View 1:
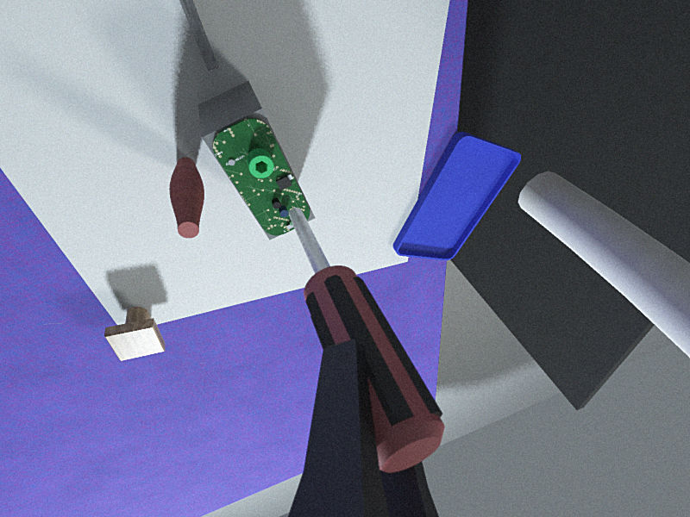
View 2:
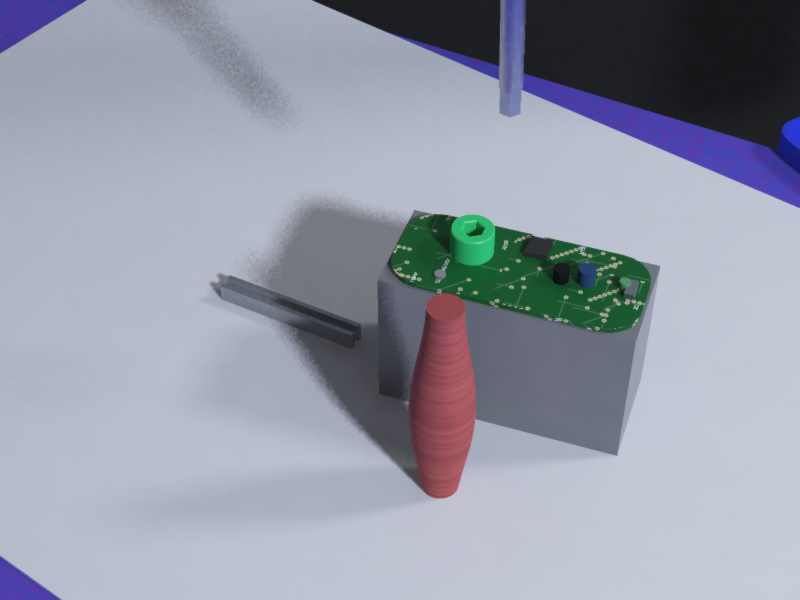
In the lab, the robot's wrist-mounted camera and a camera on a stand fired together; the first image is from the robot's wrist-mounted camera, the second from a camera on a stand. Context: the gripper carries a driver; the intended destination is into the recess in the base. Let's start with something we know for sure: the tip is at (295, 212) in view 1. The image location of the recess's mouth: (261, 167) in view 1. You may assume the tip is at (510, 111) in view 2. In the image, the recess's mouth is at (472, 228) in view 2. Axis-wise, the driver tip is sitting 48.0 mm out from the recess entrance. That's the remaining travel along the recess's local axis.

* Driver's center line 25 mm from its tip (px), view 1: (306, 237)
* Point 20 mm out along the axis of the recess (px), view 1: (267, 182)
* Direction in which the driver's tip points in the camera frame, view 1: [-0.34, -0.61, 0.72]
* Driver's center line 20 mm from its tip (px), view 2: (511, 60)
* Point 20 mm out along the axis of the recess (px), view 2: (475, 184)
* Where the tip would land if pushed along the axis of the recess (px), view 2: (502, 220)
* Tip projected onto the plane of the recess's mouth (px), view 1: (278, 173)
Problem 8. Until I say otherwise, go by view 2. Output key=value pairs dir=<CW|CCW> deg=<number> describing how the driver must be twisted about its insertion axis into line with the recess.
dir=CW deg=12
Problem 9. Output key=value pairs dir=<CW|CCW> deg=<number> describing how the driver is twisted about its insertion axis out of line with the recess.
dir=CCW deg=12
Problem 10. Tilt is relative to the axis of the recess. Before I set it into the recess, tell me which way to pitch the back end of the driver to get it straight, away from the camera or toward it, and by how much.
Toward the camera by 2°
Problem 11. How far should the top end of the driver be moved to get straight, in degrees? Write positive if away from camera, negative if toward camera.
-2°
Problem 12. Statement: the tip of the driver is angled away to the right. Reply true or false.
true
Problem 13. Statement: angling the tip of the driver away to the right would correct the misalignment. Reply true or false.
false
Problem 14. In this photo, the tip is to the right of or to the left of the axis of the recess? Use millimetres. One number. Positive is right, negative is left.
10.4
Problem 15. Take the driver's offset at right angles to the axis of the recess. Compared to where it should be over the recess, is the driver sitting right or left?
right
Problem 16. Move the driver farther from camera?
No
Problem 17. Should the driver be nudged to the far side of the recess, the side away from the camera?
No
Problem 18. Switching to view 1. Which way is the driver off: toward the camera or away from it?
Away from the camera, 7.8 mm.
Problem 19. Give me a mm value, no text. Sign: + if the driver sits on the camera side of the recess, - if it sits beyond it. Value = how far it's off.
-7.8
